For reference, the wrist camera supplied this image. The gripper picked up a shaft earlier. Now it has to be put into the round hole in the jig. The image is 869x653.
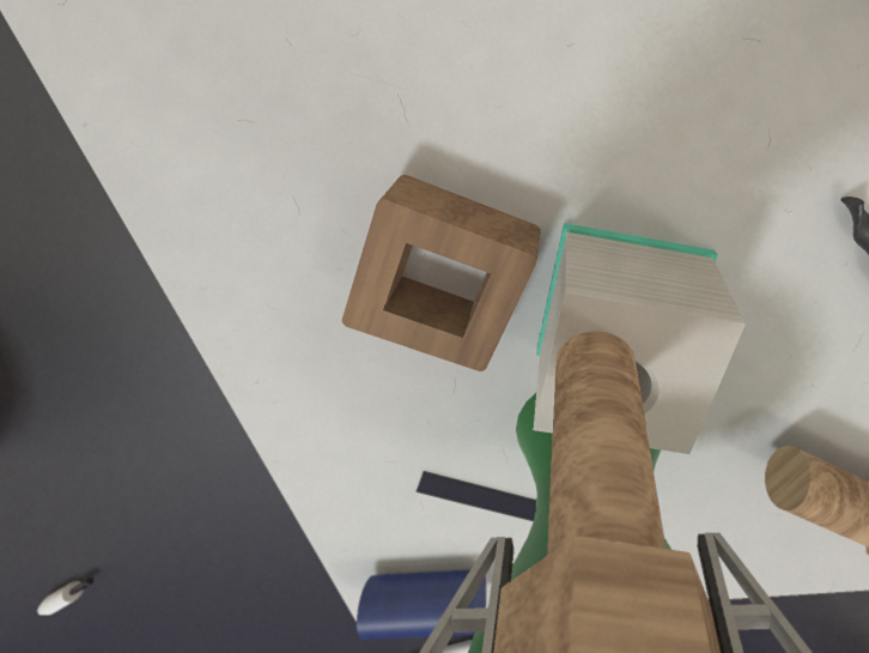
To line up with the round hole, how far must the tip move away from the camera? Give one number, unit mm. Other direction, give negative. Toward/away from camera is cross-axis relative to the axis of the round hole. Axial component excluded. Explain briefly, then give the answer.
Tip at (595, 363), round hole at (613, 391)
Gap along the axis ≈ 0.2 mm
Pushed straight in, it lands at (595, 362)
Its miss has a component of 29.9 px towards the camera
Scale that way ≈ 2.36 px/mm
Offset = 29.9 / 2.36 = 12.7 mm
Final answer: 12.7

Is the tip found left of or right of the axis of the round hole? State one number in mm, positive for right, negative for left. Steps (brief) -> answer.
Tip at (595, 363), round hole at (613, 391)
Gap along the axis ≈ 0.2 mm
Pushed straight in, it lands at (595, 362)
Its miss has a component of 16.0 px left
Scale that way ≈ 3.1 px/mm
Offset = 16.0 / 3.1 = 5.2 mm
Final answer: -5.2

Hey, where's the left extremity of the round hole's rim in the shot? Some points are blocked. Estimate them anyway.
(575, 393)

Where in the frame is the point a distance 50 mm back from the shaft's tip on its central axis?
(604, 522)

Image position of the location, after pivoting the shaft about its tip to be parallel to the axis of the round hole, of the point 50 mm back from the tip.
(604, 523)

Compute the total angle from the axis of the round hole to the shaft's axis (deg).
0°
